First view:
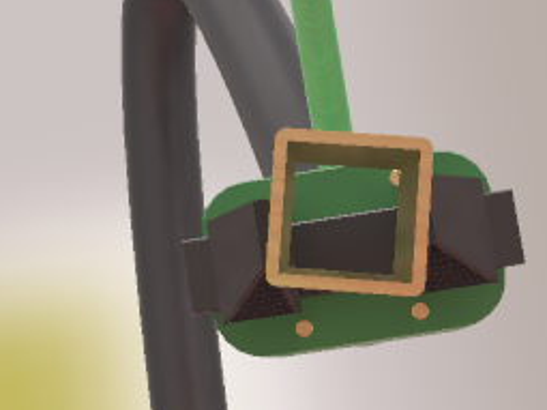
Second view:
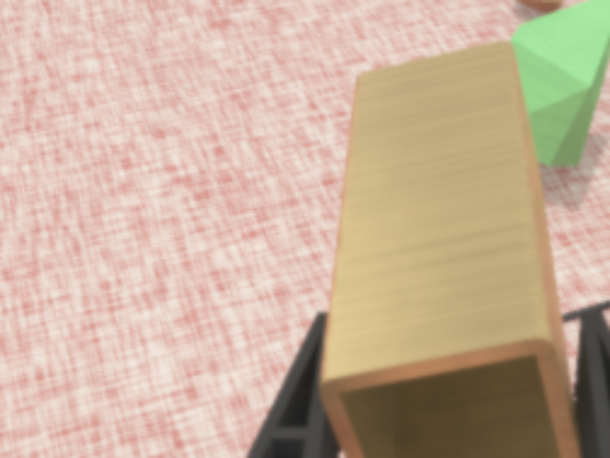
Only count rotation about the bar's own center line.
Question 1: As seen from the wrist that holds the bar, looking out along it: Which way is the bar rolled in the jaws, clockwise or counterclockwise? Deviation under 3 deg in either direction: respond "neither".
counterclockwise

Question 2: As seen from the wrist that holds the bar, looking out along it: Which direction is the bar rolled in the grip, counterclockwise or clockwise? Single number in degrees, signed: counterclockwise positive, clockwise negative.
13

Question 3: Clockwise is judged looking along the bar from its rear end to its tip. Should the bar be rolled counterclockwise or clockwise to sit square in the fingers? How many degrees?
clockwise, 13 deg

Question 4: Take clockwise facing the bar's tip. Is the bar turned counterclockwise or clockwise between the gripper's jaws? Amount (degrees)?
clockwise, 13 deg
